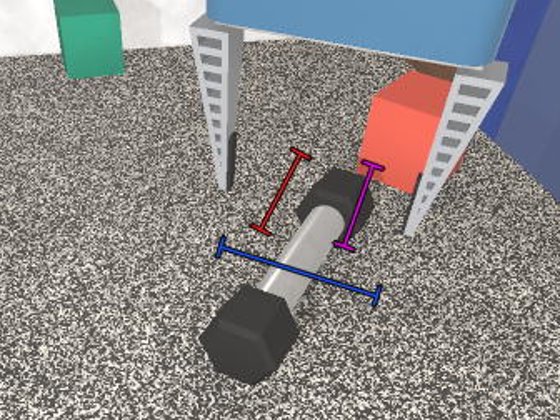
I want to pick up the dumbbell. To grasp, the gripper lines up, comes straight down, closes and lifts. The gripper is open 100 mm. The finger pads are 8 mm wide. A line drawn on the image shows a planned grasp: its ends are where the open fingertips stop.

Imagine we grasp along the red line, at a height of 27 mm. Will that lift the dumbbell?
No.
